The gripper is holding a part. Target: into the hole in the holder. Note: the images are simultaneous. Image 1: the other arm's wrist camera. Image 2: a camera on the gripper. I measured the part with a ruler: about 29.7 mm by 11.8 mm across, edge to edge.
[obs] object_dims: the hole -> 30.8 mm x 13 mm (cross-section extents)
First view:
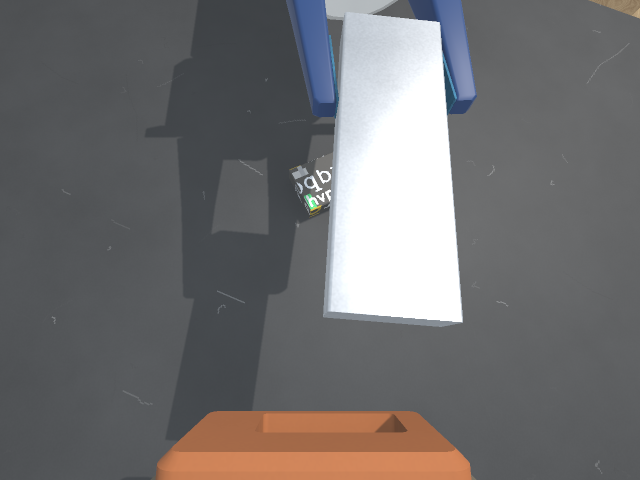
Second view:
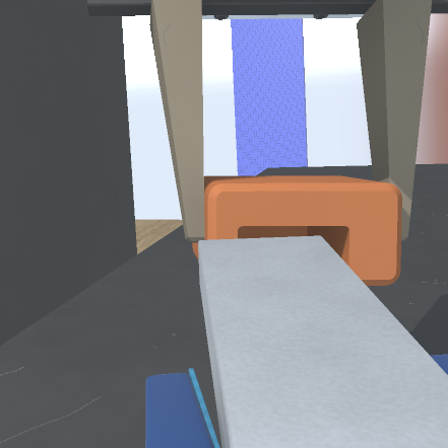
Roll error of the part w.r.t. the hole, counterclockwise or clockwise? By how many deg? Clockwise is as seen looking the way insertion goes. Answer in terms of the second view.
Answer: Counterclockwise, 3 degrees

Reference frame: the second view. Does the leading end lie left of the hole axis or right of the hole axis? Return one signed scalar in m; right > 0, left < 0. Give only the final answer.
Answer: -0.0138

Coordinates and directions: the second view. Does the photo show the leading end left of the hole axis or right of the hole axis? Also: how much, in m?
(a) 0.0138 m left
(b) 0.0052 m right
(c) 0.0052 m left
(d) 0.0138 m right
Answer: a

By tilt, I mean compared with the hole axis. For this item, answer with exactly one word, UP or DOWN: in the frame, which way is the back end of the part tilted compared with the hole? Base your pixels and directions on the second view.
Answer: DOWN

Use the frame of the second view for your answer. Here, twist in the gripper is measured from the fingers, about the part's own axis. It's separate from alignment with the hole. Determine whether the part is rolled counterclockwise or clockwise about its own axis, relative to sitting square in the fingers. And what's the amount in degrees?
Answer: Counterclockwise, 1 degree

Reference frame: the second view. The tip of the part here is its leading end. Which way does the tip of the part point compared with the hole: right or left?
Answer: Right

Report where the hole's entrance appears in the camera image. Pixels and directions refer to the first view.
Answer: x=329, y=422

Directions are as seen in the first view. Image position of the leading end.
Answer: x=388, y=319

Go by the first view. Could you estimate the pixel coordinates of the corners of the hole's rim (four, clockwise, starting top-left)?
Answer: x=263, y=413, x=393, y=413, x=409, y=432, x=254, y=432

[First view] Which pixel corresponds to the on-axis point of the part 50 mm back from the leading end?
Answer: x=388, y=138

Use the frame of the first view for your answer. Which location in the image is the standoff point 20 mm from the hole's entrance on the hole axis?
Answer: x=328, y=327

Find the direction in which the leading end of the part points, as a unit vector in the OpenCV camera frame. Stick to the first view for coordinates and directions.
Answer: [-0.07, 0.94, -0.33]

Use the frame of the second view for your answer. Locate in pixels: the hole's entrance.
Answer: x=293, y=249

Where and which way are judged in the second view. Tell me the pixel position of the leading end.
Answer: x=260, y=261

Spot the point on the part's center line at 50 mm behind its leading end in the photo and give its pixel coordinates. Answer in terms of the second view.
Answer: x=302, y=351

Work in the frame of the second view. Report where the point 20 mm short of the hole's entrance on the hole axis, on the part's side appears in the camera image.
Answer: x=315, y=263

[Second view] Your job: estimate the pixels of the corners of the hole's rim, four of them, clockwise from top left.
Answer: x=237, y=226, x=349, y=226, x=348, y=272, x=237, y=272

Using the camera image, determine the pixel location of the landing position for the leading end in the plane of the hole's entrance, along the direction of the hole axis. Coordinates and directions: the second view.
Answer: x=243, y=246

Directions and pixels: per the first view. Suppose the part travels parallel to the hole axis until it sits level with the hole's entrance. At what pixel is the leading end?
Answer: x=394, y=423

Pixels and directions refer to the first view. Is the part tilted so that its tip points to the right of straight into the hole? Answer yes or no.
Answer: no

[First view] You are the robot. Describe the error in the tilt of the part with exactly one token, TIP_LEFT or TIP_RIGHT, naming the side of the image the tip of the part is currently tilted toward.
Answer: TIP_LEFT
